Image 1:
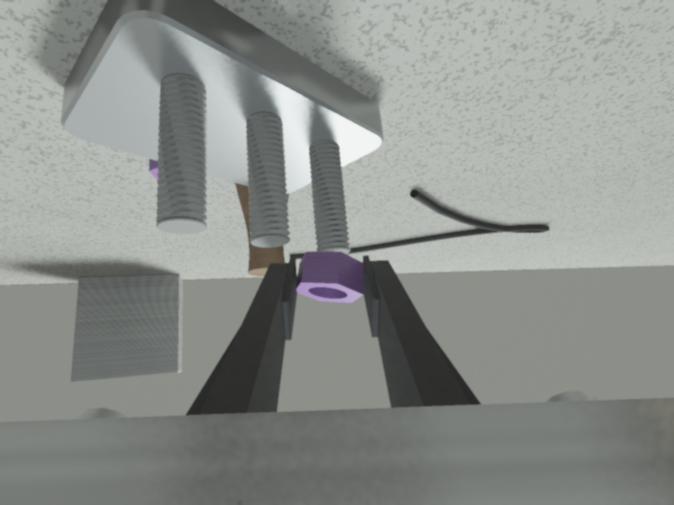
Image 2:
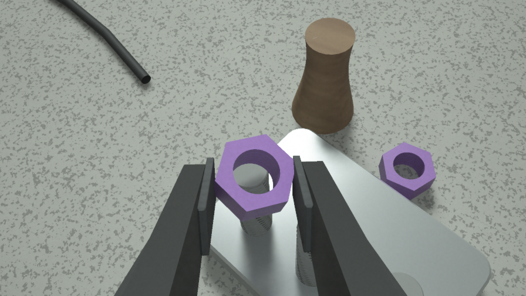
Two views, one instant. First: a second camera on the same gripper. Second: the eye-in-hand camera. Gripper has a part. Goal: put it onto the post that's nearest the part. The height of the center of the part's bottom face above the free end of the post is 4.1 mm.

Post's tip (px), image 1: (333, 253)
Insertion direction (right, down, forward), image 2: [0.05, 0.52, 0.86]
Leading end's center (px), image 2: (251, 184)
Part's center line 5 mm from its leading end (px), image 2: (254, 176)
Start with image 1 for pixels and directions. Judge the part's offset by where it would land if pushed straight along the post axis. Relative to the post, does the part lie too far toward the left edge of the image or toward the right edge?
It lies too far toward the left edge.
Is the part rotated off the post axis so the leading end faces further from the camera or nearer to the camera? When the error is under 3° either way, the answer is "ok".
Further
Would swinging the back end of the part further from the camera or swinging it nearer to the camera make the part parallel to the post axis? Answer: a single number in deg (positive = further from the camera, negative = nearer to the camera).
+8
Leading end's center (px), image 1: (332, 262)
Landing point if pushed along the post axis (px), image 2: (252, 191)
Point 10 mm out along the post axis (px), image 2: (245, 149)
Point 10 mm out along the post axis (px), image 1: (336, 287)
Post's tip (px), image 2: (248, 170)
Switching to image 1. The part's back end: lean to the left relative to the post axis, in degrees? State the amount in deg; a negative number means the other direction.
+12
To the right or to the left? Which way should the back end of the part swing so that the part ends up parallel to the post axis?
Right
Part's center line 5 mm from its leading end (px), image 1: (329, 280)
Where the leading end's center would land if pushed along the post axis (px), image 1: (330, 247)
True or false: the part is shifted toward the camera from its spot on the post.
True
